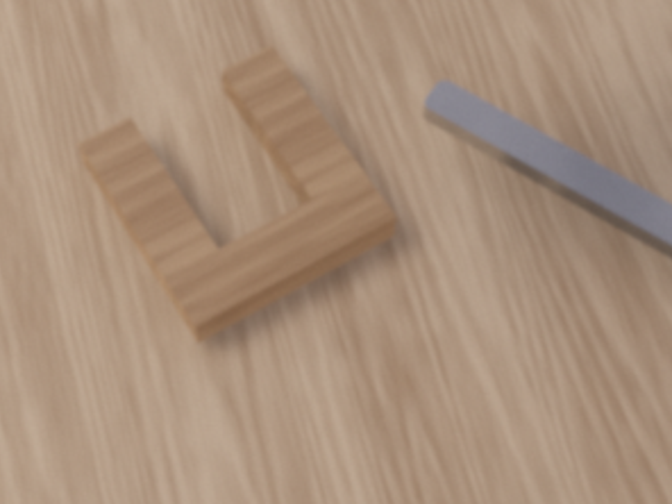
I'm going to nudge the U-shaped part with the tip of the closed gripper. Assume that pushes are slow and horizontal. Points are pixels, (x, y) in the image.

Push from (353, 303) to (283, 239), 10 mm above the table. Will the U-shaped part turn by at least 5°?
No.
